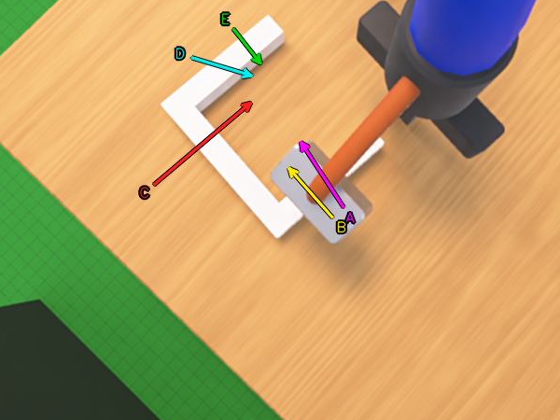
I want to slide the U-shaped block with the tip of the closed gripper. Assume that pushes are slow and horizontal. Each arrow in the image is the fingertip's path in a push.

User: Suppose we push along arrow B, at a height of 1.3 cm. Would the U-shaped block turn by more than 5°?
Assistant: No.
